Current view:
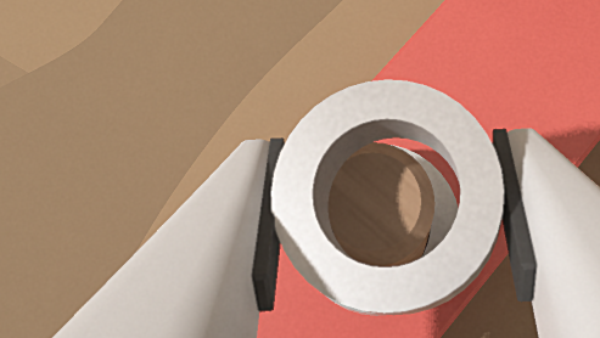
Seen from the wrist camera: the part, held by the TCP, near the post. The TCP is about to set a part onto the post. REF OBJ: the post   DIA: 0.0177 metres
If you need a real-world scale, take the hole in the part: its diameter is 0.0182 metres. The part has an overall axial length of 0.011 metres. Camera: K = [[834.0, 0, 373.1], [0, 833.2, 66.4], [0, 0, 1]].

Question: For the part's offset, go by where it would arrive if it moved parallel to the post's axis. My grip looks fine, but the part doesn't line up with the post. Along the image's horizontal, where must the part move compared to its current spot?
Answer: To the left of it.
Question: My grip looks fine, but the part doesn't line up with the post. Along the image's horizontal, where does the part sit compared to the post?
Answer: To the right of it.
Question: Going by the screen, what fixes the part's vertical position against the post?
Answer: Bring it higher
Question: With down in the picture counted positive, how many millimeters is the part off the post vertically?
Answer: 1.3 mm
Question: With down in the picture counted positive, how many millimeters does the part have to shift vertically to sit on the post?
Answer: -1.3 mm
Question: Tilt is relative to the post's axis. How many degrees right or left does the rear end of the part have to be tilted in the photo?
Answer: 6° right.
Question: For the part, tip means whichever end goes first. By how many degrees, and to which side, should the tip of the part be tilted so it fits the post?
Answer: 6° to the left
